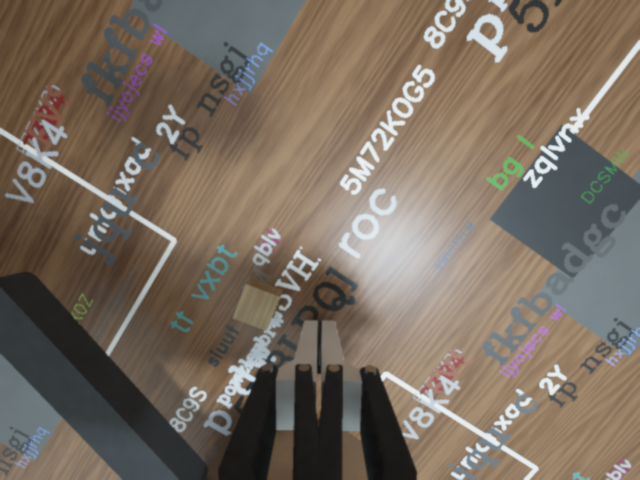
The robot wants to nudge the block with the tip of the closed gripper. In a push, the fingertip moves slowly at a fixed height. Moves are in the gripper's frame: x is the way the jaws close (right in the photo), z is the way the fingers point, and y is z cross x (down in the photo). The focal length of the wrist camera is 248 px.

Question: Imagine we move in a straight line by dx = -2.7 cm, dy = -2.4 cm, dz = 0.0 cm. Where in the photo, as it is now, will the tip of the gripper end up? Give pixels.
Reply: (274, 299)

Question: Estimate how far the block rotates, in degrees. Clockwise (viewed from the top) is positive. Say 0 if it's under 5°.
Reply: -21
